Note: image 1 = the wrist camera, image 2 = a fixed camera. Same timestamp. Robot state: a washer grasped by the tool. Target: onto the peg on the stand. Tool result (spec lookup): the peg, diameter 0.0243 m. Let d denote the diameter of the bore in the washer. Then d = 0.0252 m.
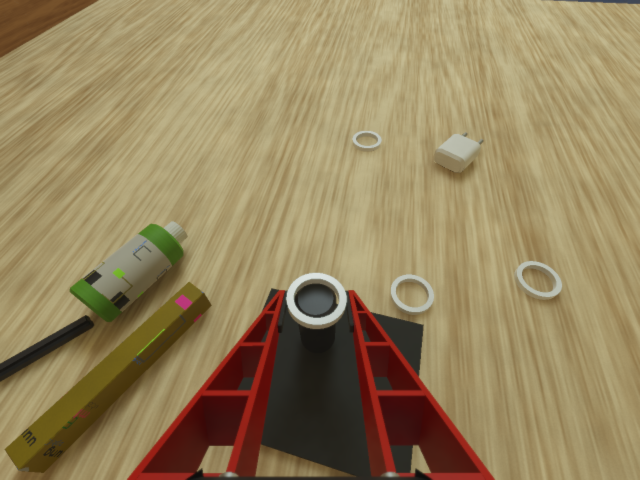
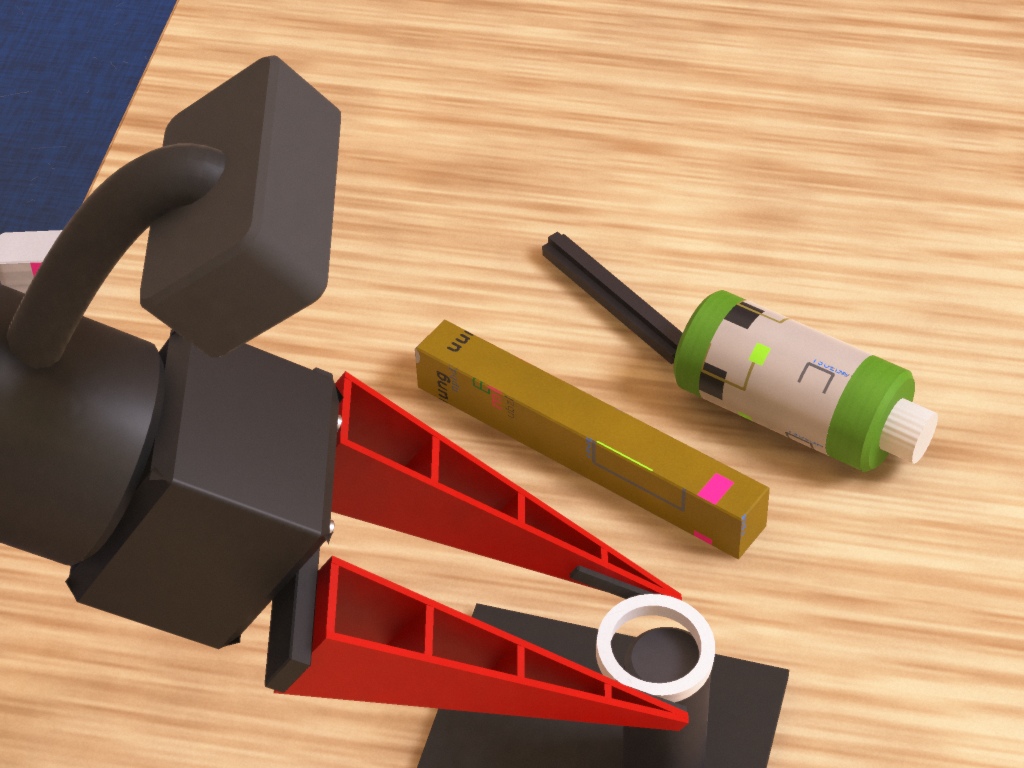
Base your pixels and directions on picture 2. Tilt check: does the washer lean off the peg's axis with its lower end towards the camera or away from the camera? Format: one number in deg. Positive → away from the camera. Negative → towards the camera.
3

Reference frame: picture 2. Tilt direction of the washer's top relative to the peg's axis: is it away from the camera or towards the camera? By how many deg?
3° towards

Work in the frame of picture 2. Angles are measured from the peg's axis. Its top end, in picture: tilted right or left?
right

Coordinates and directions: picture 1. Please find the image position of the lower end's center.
x=316, y=302

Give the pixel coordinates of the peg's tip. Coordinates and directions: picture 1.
x=315, y=298

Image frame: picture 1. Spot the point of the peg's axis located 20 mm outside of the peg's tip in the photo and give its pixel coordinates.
x=314, y=280

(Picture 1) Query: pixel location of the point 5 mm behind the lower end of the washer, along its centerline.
x=316, y=297

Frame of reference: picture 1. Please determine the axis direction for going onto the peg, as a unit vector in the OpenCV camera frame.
[0.02, 0.61, 0.79]

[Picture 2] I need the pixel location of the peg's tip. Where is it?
x=667, y=657

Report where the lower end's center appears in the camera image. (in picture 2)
x=654, y=653

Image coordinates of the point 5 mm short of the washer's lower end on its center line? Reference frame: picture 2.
x=656, y=644

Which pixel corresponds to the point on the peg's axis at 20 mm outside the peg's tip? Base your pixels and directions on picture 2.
x=669, y=615

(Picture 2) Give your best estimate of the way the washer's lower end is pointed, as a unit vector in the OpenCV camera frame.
[-0.05, 0.62, 0.78]

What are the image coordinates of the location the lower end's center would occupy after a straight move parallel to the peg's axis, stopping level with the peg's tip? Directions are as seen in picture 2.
x=654, y=659

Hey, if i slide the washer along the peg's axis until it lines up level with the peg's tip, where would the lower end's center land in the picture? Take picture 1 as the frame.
x=316, y=304

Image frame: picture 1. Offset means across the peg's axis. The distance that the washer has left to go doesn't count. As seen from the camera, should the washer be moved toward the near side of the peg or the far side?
far
